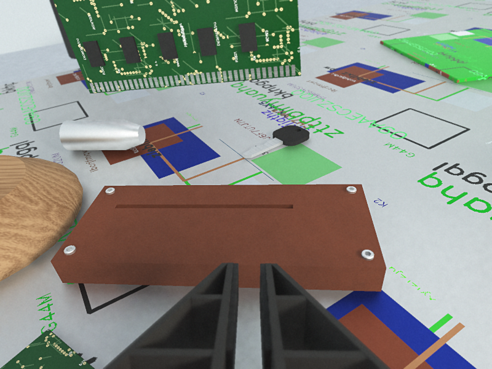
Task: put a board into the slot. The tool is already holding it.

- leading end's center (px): (189, 84)
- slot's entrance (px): (201, 206)
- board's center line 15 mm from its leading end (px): (180, 41)
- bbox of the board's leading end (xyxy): [94, 75, 295, 93]
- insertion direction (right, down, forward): [0.07, 0.81, 0.58]
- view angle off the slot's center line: 52.9°
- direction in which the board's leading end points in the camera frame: [0.13, 0.81, 0.57]
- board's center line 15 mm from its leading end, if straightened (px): (182, 41)
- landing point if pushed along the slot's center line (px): (209, 203)
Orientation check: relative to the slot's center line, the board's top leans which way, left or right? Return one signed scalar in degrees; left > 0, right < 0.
3.3
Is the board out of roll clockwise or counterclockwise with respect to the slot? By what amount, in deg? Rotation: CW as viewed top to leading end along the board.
3.0° clockwise
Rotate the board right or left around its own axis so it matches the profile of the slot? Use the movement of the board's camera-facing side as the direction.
right
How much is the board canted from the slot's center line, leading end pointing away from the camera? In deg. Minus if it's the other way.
-1.1
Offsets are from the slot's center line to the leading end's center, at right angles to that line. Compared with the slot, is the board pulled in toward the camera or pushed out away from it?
Pushed out
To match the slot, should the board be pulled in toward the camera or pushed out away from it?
Pulled in
